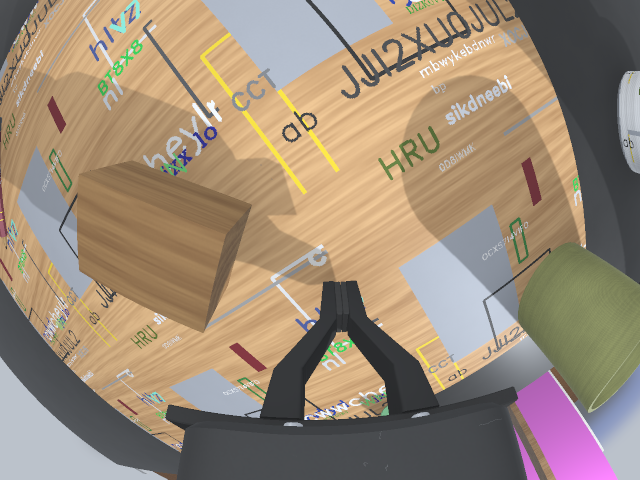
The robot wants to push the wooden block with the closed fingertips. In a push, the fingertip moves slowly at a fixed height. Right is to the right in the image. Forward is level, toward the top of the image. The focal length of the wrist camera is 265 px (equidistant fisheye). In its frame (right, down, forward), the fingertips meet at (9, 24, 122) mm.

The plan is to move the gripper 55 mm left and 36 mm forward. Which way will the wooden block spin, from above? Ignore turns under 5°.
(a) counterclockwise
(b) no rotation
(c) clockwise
a
